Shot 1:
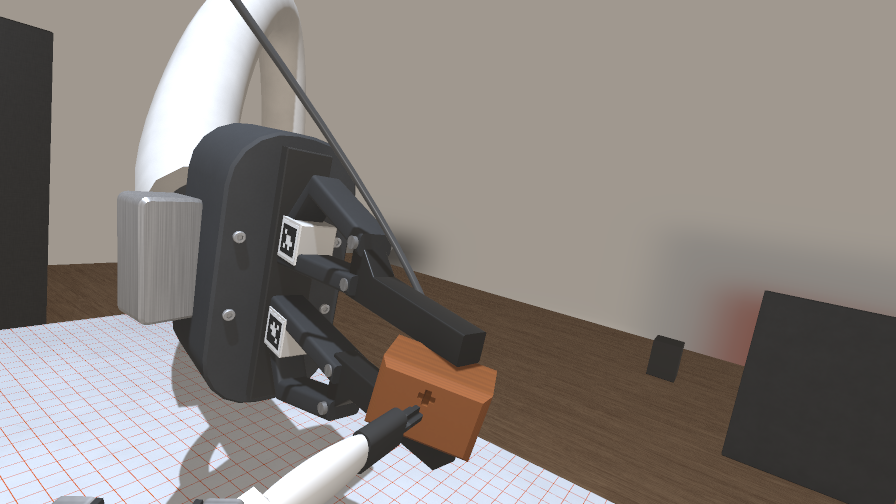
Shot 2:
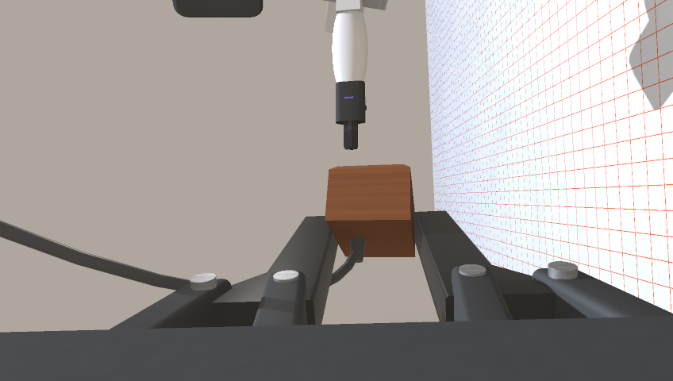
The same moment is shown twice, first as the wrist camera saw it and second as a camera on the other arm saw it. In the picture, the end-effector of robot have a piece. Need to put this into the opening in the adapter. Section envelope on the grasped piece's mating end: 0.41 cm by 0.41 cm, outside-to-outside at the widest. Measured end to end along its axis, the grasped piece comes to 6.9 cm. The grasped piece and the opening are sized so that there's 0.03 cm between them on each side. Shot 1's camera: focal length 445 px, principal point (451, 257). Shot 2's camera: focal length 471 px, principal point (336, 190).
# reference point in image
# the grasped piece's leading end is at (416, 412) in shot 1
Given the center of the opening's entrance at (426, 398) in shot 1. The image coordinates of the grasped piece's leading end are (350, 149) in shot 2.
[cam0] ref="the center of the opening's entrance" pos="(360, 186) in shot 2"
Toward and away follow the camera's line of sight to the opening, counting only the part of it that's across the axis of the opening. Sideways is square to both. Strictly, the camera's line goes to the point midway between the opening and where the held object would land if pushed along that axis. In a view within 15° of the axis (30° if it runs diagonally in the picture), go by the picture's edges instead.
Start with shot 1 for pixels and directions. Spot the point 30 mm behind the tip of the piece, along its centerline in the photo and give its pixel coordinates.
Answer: (318, 480)

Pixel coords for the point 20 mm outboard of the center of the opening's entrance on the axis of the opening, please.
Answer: (405, 446)

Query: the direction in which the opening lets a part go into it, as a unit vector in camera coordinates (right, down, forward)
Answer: [0.17, -0.21, 0.96]

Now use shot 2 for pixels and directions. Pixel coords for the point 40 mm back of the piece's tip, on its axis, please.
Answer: (349, 17)

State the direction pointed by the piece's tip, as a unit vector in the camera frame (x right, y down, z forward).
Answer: [0.01, 1.00, -0.08]

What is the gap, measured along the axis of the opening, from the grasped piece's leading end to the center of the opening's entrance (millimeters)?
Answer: 12.0 mm

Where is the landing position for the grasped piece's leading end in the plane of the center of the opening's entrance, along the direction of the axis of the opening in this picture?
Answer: (348, 185)

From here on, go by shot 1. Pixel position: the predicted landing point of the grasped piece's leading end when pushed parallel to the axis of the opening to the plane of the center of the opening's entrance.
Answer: (428, 386)

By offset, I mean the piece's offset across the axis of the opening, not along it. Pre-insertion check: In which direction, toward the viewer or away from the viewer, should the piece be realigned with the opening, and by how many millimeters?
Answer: Away from the viewer, 3.2 mm

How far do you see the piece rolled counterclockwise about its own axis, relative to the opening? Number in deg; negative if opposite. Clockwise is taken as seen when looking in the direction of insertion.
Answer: 0

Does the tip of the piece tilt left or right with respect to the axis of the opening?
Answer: Right

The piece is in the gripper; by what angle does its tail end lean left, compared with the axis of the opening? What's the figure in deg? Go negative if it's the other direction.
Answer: 21
